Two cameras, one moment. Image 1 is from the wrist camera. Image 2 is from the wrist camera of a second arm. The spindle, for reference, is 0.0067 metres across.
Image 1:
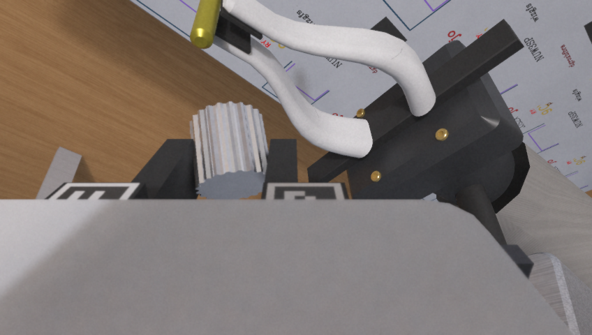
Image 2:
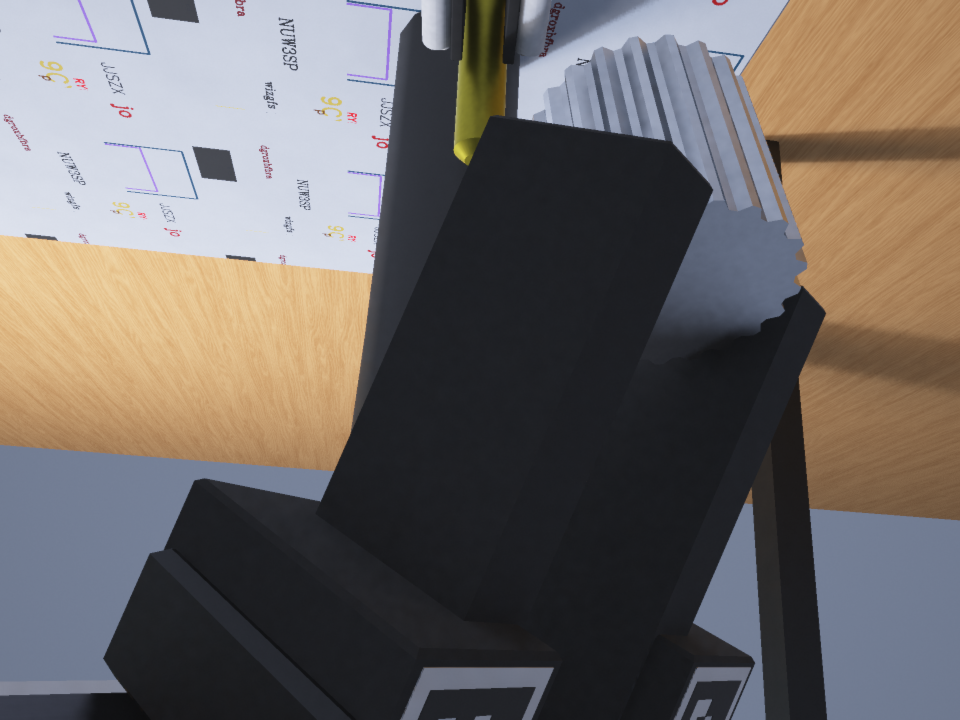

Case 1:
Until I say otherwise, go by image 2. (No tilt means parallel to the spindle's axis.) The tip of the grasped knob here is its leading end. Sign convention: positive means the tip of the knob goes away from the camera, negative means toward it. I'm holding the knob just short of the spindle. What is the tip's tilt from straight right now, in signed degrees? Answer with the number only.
17

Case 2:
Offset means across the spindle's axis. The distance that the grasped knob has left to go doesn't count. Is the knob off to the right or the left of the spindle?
It's off to the right.

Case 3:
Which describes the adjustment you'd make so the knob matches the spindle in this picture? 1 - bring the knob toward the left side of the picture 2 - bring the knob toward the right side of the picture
1

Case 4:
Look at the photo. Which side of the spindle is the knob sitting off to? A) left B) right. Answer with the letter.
B

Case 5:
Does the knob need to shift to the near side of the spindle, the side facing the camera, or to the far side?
far

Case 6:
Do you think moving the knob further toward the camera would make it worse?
Yes

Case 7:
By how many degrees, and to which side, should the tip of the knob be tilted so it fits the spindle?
6° to the right
